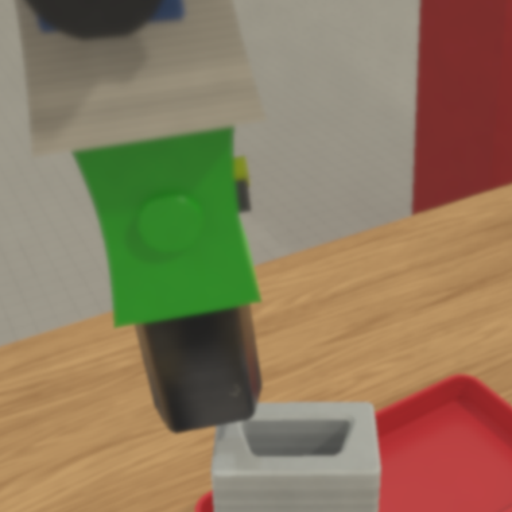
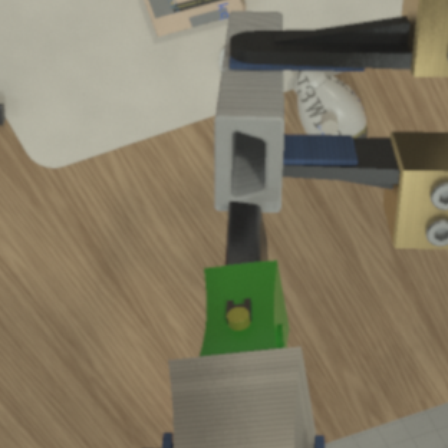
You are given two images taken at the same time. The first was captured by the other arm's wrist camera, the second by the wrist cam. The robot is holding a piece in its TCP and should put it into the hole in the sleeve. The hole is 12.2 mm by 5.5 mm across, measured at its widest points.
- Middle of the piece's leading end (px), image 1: (210, 410)
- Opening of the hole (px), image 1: (295, 434)
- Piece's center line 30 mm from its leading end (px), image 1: (160, 157)
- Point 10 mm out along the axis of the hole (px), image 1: (295, 362)
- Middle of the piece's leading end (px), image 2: (249, 226)
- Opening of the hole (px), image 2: (248, 166)
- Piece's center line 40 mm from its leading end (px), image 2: (244, 431)
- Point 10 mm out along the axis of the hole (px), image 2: (246, 199)
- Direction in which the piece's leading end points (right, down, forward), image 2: [0.01, -0.52, 0.85]
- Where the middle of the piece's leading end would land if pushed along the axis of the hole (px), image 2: (249, 213)
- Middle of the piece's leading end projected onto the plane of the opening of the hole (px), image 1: (212, 437)
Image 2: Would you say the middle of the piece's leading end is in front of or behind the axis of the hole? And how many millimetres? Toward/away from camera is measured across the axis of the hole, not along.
Behind, 8.9 mm
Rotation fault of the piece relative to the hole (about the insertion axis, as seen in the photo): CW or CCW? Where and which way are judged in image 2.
CCW
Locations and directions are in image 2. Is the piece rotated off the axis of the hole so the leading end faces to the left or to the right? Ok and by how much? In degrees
Left, 1°
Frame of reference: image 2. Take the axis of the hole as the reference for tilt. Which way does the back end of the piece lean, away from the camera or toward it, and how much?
Away from the camera, 5 degrees.
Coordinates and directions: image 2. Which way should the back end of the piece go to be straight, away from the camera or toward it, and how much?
Toward the camera, 5 degrees.
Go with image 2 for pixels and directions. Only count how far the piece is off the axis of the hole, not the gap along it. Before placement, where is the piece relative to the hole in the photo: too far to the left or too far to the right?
It's too far to the right.
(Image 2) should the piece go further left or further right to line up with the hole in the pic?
further left
